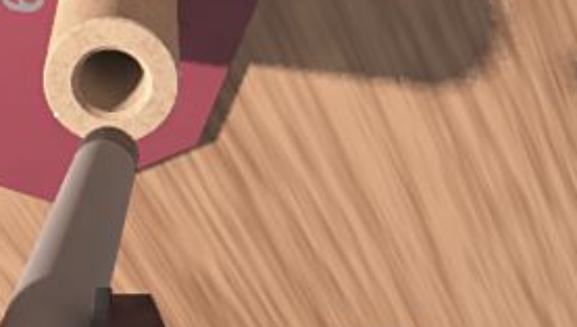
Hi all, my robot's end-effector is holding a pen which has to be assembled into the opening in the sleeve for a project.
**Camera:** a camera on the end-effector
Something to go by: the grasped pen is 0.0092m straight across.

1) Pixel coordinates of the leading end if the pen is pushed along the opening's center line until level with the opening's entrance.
[113, 104]
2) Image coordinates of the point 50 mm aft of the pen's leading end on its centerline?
[73, 262]
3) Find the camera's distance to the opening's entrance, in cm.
19.1 cm
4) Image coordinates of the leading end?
[109, 154]
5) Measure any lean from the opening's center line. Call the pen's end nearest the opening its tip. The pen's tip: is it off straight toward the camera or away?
Away, by 13°.
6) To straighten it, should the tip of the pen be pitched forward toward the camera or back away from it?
The tip should be pitched forward toward the camera.
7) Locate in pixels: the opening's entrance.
[111, 83]
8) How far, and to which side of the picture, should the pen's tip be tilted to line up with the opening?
4° to the left
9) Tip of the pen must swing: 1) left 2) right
1
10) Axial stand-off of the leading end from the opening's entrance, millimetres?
18 mm
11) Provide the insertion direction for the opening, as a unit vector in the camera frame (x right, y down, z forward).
[0.00, -0.55, 0.84]
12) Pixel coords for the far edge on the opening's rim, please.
[109, 114]
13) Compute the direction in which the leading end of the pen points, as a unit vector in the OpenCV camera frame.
[0.04, -0.34, 0.94]
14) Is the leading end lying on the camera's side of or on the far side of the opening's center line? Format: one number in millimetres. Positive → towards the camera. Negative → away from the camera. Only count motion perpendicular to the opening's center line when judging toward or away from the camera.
-4
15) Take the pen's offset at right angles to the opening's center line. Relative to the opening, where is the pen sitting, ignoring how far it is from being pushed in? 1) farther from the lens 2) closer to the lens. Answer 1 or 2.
1
